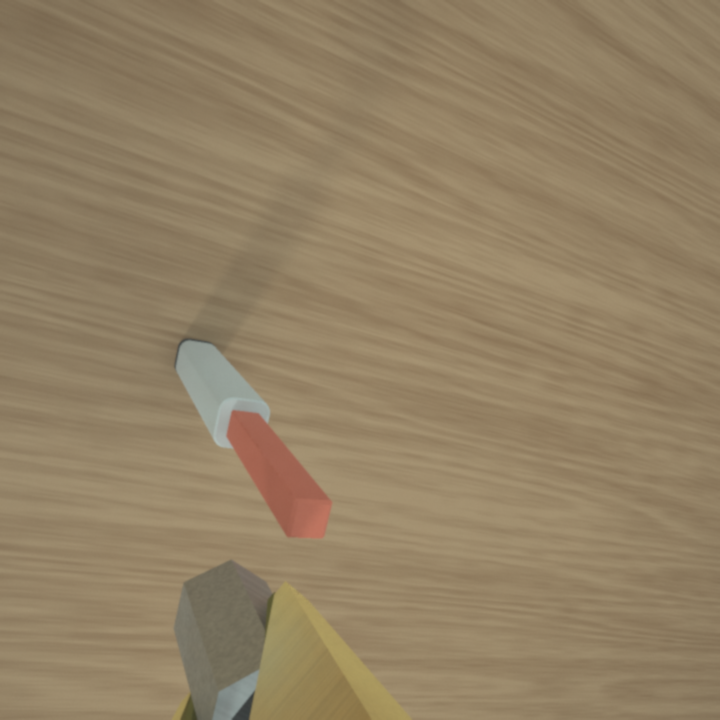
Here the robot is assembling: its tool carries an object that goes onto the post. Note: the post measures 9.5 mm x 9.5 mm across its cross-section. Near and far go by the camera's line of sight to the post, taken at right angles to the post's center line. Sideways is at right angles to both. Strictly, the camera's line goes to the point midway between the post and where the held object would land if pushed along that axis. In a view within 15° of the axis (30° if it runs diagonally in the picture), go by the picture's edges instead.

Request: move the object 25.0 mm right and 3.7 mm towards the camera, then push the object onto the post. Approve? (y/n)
No. Twist the object 30° counterclockwise, as seen from its tail end. Then make that move, and push it straight on.

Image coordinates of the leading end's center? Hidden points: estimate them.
(220, 603)

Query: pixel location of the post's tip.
(310, 520)

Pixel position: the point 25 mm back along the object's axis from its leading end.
(251, 682)

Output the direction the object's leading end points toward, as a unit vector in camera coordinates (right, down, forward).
[-0.42, -0.21, 0.88]

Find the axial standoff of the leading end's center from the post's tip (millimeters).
4.8 mm

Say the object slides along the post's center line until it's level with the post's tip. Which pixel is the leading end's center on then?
(216, 591)
